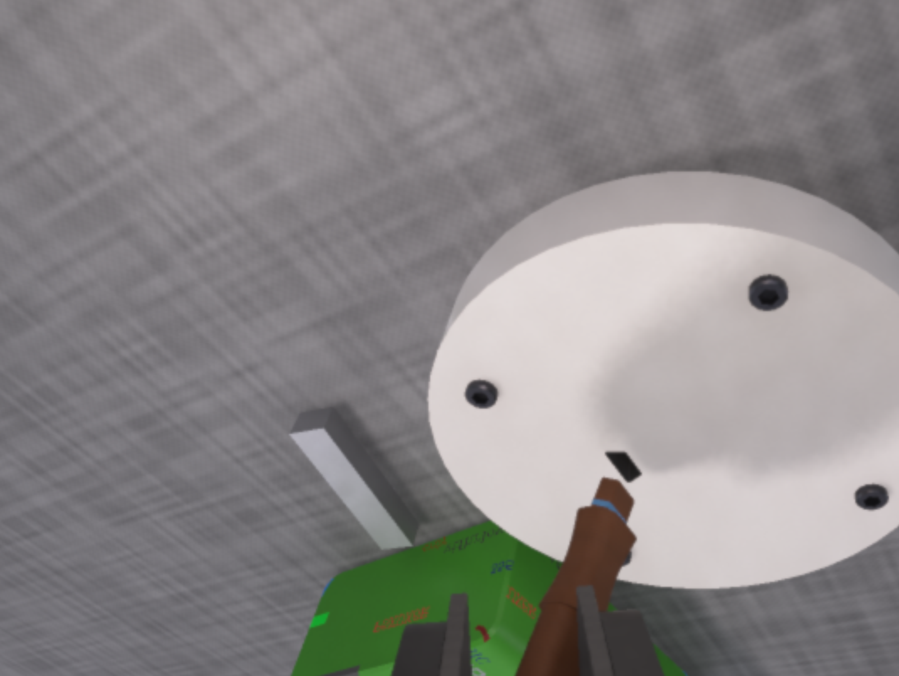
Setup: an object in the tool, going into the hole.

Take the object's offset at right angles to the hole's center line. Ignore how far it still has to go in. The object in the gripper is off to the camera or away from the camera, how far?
To the camera, 1 mm.
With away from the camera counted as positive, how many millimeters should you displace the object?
1 mm
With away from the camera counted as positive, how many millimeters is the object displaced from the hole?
-1 mm
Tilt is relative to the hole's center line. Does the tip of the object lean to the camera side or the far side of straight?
It leans to the camera side, by 8°.
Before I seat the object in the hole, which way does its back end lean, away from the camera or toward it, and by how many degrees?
Away from the camera, by 8 degrees.
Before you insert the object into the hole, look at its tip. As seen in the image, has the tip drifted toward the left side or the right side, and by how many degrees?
The right side, 13 degrees
